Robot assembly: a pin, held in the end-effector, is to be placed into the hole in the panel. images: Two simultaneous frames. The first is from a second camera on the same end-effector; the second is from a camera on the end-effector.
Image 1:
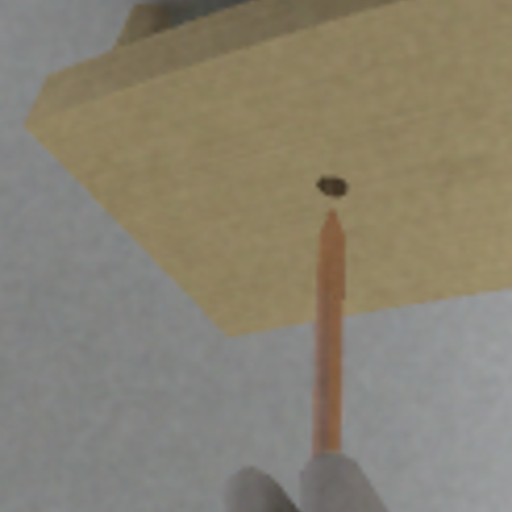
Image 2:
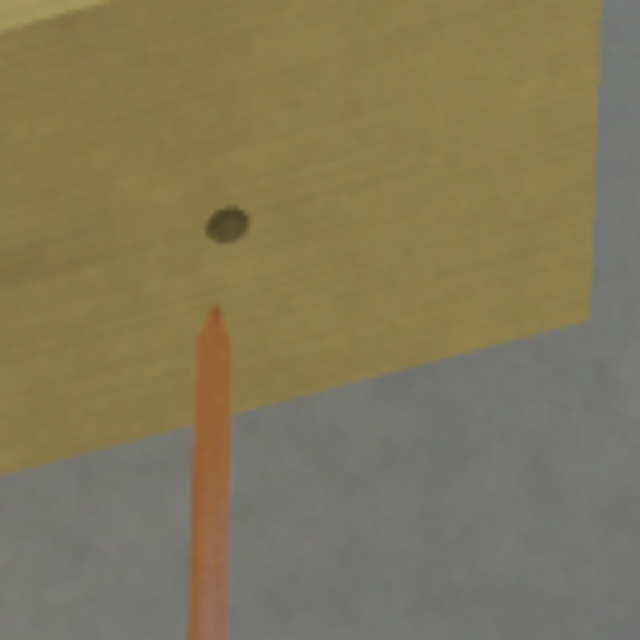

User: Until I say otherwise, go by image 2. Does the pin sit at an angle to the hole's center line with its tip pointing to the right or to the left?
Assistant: Right
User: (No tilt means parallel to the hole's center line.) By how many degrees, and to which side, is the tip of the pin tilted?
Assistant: 12° to the right
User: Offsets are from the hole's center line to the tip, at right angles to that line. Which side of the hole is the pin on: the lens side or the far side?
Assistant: the far side
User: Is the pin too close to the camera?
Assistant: No.
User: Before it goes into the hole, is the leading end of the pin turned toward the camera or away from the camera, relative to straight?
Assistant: away
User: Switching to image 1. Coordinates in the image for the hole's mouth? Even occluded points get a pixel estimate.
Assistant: (332, 186)
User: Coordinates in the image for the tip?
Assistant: (332, 209)
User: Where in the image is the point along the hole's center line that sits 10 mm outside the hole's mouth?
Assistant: (310, 261)
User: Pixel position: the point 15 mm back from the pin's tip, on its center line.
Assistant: (329, 325)
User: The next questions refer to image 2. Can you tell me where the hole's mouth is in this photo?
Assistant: (228, 226)
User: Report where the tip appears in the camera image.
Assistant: (214, 304)
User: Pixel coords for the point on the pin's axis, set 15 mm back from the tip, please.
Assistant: (211, 471)
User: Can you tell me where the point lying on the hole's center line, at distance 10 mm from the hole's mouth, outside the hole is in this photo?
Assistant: (256, 329)
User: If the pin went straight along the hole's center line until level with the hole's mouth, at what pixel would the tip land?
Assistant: (200, 252)
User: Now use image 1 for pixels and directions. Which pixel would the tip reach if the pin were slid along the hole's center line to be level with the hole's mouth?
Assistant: (343, 171)
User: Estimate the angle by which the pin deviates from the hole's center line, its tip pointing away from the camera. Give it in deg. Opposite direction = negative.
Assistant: +6
